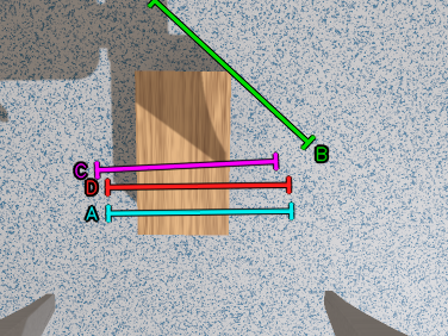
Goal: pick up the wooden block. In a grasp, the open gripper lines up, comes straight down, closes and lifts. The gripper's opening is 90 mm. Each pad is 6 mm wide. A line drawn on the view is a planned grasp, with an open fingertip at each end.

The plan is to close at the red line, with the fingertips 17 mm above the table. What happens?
It's held firmly, and lifts cleanly.
